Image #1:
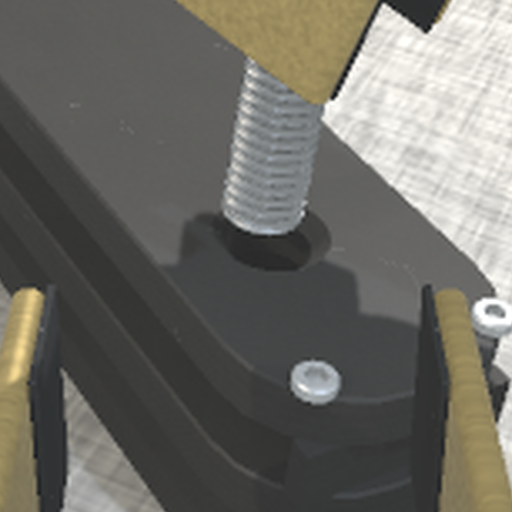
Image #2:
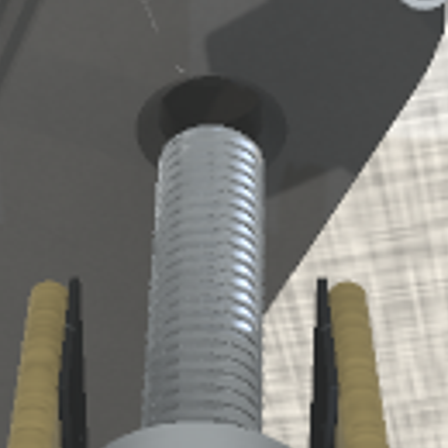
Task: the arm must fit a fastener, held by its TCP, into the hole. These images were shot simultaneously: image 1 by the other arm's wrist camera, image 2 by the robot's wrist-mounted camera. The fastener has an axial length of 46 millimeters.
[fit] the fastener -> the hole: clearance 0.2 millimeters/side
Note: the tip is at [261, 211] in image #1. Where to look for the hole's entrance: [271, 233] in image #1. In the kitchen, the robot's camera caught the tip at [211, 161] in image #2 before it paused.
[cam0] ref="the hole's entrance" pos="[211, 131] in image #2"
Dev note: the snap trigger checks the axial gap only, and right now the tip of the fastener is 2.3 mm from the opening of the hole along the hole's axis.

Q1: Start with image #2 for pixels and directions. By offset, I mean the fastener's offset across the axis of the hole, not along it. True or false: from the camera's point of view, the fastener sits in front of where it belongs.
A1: False

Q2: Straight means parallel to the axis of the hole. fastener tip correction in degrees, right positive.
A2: -2

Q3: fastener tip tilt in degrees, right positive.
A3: 2

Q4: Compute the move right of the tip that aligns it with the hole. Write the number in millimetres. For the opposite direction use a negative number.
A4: 0.0

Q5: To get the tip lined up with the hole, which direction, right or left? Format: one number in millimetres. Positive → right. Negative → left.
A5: 0.0
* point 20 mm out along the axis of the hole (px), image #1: [295, 92]
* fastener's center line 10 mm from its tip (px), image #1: [274, 142]
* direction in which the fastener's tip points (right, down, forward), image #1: [-0.14, 0.80, 0.59]
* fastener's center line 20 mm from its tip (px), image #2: [205, 320]
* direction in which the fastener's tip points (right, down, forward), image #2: [0.03, -0.70, 0.71]
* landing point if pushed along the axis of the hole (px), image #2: [211, 145]
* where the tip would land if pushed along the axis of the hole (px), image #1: [259, 226]
